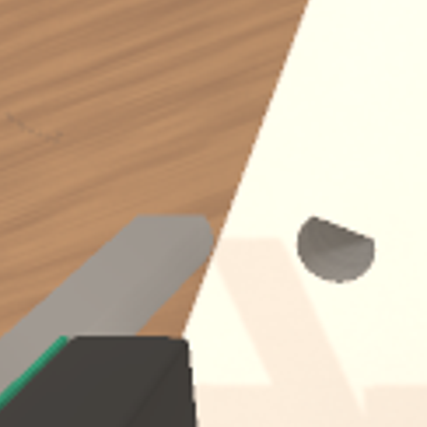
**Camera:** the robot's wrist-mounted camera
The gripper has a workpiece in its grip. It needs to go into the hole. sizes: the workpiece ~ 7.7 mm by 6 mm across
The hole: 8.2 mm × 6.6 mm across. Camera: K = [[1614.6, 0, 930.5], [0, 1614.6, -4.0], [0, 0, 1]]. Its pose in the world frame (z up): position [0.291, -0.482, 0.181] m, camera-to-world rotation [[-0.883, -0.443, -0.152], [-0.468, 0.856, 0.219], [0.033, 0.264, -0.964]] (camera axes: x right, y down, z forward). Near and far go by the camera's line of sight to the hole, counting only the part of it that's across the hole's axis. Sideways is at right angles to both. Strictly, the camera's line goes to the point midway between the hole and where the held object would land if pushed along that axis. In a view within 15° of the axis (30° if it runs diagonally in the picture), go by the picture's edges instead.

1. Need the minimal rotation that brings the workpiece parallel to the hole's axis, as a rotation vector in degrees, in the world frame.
[0, 0, 0]
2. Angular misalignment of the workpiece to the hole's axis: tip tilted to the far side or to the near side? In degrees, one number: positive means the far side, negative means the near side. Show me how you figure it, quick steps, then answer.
If it were straight, the workpiece would be seen about 32° from end-on
It's seen about 32° from end-on
Its tail end leans 32 - 32 = 0°
So: 0
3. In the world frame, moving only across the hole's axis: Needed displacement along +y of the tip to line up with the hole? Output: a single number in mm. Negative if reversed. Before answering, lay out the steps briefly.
Move right ≈ 12.7 mm, along [-0.96, 0.26, 0.00]
Move to the far side ≈ -3.0 mm, along [0.26, 0.96, 0.00]
y: 12.7 × 0.26 + -3.0 × 0.96 = 0.4 mm
So: 0.4
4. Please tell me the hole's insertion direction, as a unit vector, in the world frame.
[0.00, 0.00, -1.00]
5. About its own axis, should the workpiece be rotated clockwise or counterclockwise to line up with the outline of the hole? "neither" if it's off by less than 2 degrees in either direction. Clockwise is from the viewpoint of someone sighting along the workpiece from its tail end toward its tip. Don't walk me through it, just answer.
clockwise
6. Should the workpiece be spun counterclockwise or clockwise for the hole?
Clockwise
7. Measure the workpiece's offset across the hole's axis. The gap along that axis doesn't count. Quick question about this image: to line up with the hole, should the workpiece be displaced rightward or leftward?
It should be displaced rightward.
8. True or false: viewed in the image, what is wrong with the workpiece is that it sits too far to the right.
False
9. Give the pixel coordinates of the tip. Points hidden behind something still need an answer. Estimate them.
x=173, y=236
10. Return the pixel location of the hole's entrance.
x=336, y=247
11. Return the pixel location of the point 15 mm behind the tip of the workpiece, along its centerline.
x=101, y=305
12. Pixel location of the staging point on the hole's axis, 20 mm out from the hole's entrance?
x=267, y=335
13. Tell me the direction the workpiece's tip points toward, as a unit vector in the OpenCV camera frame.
[-0.03, -0.26, 0.96]
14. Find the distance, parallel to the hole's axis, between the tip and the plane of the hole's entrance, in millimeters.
11.6 mm
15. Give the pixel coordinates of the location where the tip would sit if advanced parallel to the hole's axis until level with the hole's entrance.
x=219, y=190
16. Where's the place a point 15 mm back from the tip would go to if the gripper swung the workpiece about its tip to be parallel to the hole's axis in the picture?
x=101, y=305
